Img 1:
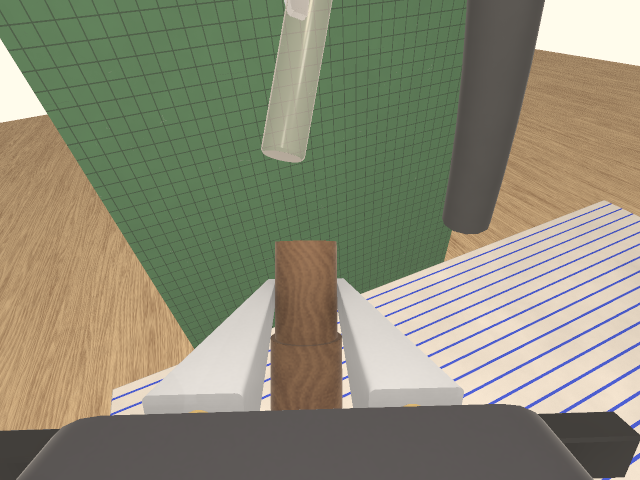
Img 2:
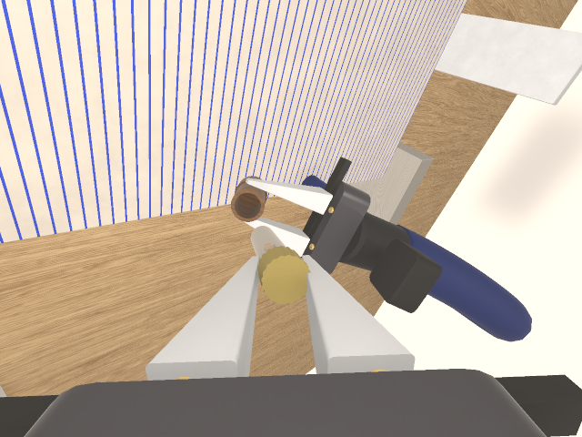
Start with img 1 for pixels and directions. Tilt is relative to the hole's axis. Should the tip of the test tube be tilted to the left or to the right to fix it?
The tip should be tilted to the right.
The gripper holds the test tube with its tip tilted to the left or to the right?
The tip is tilted to the left.
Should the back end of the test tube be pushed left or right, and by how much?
Left, 10.1°
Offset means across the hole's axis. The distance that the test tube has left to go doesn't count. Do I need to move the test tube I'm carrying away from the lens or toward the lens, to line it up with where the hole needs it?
I need to move it away from the lens.
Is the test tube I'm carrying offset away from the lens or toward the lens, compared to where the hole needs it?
It's offset toward the lens.
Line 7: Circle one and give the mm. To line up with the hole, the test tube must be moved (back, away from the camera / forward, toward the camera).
Back, away from the camera, 14 mm
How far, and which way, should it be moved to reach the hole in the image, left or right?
8 mm right
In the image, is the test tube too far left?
Yes
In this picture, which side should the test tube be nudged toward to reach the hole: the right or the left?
It should be nudged toward the right.
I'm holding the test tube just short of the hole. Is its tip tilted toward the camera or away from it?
Away from the camera.
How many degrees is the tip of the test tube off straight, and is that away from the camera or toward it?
4.2°, away from the camera
